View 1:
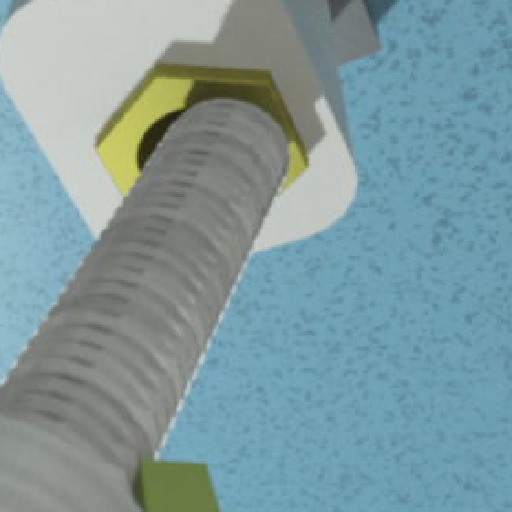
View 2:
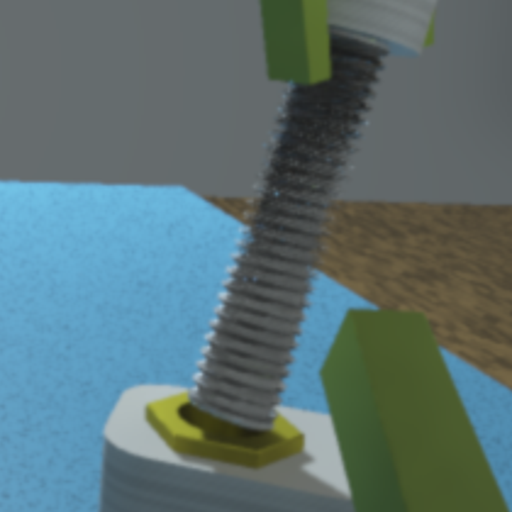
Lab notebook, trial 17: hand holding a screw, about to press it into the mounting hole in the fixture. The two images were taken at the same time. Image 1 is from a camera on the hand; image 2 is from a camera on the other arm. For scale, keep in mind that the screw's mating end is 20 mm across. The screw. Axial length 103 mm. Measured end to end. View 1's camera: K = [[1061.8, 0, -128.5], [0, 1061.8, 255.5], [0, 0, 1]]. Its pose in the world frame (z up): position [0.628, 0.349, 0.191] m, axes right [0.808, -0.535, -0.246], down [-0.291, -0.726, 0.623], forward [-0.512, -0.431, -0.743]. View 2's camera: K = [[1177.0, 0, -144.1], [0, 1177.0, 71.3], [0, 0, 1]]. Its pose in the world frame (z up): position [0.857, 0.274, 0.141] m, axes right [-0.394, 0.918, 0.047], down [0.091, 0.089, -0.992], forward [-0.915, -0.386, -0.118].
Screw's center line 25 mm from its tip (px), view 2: [262, 306]
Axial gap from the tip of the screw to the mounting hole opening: 4 mm
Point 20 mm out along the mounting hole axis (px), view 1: [197, 230]

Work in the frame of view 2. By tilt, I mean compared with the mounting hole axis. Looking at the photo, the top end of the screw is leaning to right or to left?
right

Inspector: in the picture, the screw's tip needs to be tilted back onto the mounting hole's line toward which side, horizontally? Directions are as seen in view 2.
Right
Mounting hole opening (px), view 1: [199, 158]
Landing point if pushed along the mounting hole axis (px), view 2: [228, 428]

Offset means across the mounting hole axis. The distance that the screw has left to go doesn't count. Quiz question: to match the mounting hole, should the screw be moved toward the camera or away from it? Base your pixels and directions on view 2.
Away from it

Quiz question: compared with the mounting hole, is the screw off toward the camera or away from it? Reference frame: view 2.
Toward it
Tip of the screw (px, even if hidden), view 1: [228, 151]
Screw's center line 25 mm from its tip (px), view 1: [184, 228]

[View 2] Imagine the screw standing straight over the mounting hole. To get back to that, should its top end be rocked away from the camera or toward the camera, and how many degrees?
Toward the camera, 10 degrees.

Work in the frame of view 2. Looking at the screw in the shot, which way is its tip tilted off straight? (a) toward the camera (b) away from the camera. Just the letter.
a

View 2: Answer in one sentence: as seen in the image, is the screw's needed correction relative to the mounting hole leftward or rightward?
Its needed correction is leftward.
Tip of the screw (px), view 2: [229, 413]
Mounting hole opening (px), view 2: [223, 417]
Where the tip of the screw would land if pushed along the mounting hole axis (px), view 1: [228, 139]

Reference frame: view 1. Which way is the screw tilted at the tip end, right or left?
Right

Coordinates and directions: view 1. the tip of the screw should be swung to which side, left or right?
left
